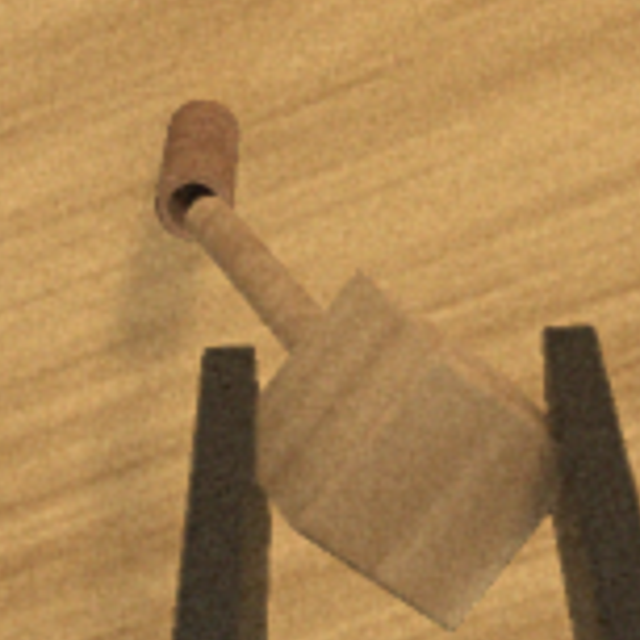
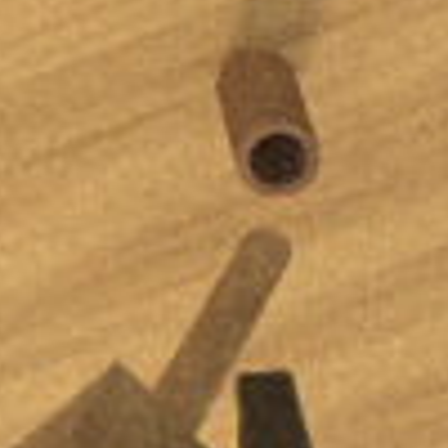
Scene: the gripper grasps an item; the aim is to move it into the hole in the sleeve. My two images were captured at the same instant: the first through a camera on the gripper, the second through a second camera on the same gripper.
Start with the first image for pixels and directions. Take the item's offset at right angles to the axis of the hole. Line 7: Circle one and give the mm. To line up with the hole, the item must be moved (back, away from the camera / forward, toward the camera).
Back, away from the camera, 4 mm
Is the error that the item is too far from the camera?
No
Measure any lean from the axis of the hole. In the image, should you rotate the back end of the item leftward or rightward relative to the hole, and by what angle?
Leftward, 19°
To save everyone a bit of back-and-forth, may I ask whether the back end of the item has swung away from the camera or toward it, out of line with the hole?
Toward
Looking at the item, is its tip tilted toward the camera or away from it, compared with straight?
away
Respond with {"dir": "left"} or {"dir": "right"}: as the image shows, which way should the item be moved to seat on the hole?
{"dir": "left"}
